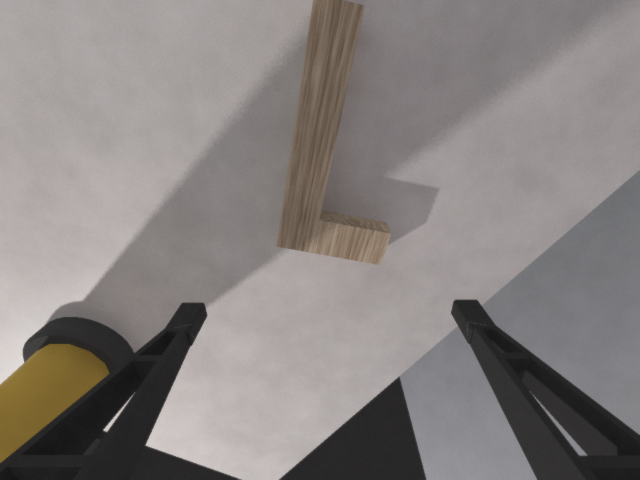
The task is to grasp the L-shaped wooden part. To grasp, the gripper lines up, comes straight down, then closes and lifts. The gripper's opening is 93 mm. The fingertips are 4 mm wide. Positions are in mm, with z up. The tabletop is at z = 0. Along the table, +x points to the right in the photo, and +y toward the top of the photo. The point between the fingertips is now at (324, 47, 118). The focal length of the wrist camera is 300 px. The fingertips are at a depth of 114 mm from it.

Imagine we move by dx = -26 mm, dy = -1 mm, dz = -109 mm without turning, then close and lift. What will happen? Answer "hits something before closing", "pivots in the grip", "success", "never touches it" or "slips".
success

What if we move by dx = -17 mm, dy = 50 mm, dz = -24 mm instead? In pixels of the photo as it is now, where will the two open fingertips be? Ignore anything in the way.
(162, 164) and (406, 159)

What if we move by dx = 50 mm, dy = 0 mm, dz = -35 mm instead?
(334, 262) and (528, 259)

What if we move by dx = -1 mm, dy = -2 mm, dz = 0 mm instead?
(205, 313) and (448, 310)

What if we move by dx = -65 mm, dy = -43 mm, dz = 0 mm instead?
(79, 383) and (286, 382)

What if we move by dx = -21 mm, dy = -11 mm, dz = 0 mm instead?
(158, 330) and (392, 328)

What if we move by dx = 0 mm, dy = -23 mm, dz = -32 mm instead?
(235, 305) and (418, 303)

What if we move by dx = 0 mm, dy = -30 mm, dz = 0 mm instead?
(218, 363) and (437, 362)
